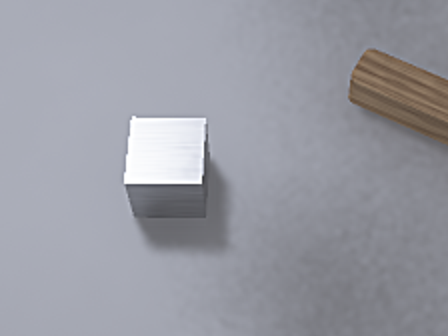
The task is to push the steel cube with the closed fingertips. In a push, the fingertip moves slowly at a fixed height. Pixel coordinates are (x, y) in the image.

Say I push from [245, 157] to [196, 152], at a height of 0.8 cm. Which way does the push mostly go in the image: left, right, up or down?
left

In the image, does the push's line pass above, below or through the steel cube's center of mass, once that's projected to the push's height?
Above it

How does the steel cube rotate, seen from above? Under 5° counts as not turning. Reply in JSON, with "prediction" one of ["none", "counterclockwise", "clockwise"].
{"prediction": "counterclockwise"}
